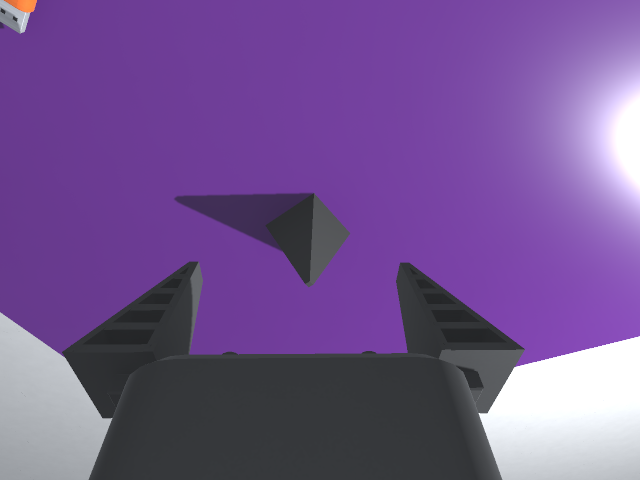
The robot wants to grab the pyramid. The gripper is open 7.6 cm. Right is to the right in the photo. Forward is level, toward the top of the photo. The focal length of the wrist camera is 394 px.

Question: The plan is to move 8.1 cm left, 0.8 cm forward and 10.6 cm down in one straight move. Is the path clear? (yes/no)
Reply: yes
